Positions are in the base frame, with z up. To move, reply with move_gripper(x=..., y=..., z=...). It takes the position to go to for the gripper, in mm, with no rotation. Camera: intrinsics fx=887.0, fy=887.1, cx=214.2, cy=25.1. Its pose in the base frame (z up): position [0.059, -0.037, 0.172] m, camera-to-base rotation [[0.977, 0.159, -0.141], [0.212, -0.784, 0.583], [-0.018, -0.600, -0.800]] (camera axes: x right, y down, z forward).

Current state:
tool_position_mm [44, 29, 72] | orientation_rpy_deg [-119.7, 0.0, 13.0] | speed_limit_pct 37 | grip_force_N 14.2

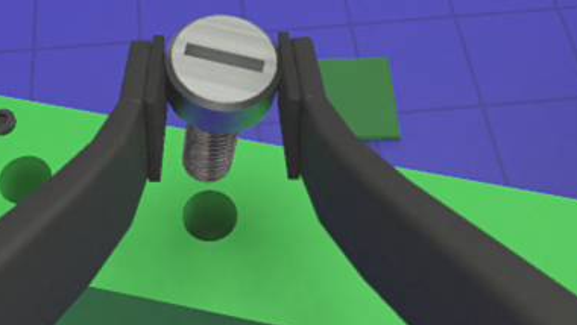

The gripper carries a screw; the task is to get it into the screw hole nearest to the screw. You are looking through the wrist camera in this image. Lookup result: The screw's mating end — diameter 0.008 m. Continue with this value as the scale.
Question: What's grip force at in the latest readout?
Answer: 14.2 N

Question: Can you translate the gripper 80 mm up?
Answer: move_gripper(x=44, y=29, z=152)

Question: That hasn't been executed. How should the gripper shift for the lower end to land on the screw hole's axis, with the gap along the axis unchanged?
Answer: move_gripper(x=45, y=27, z=72)
